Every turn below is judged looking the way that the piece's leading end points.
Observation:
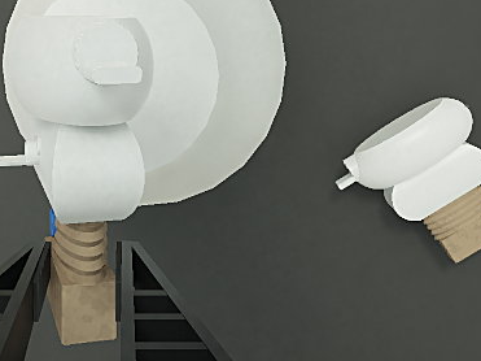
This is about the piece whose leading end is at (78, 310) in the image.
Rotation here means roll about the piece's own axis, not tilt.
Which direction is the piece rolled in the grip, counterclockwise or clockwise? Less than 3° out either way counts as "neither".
Counterclockwise

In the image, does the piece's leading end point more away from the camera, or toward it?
Away
